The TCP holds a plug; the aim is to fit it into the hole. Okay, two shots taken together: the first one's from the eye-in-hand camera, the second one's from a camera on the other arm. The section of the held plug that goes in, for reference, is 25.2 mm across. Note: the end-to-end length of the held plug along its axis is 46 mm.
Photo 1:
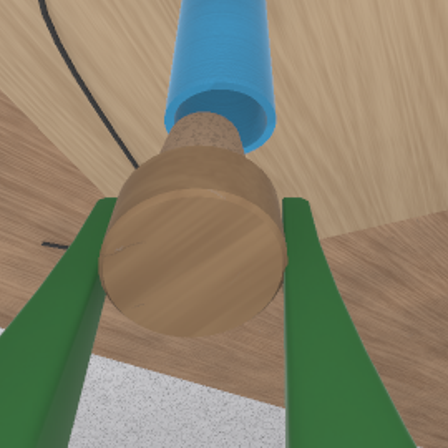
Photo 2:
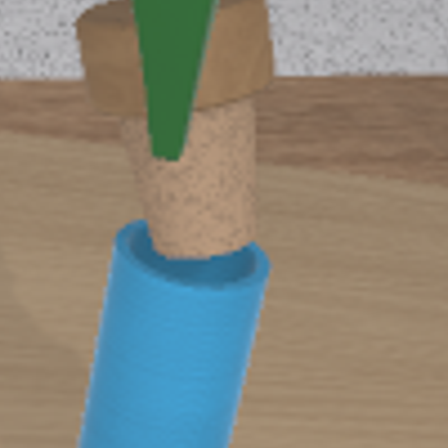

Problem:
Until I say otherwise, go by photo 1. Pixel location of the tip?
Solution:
[203, 144]
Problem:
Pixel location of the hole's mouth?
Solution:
[220, 122]
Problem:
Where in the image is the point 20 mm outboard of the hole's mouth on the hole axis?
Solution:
[219, 182]
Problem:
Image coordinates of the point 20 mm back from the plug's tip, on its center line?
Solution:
[200, 188]
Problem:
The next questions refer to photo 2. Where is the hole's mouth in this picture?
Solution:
[192, 251]
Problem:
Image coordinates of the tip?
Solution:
[206, 239]
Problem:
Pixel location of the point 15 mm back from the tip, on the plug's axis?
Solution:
[194, 165]
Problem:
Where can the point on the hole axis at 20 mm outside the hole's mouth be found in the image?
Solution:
[211, 159]
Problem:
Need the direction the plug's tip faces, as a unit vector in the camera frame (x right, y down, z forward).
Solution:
[0.15, 0.93, 0.34]
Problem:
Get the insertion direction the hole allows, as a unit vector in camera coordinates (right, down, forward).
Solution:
[-0.18, 0.88, 0.44]
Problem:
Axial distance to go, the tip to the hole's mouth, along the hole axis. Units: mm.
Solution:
5.6 mm
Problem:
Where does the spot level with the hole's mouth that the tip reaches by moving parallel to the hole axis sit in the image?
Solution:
[200, 264]
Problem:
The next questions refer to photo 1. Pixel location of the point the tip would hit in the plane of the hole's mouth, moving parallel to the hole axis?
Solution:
[204, 129]
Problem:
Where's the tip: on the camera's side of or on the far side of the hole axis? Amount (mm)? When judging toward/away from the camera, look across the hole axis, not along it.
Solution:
3.0 mm to the far side
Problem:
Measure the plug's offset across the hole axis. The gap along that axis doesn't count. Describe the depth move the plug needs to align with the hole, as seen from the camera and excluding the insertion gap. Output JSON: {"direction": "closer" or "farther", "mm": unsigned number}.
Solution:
{"direction": "closer", "mm": 3.0}
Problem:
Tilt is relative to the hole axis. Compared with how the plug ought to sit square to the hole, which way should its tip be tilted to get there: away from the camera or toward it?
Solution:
Toward it
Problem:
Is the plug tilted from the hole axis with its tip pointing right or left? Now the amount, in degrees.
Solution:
0°
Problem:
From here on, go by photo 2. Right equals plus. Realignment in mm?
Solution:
-2.0 mm
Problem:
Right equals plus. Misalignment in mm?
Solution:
2.0 mm
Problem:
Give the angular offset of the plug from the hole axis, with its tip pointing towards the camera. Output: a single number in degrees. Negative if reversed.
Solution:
+4
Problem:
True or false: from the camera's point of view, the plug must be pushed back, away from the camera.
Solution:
True
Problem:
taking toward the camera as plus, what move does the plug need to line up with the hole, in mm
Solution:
-4.9 mm
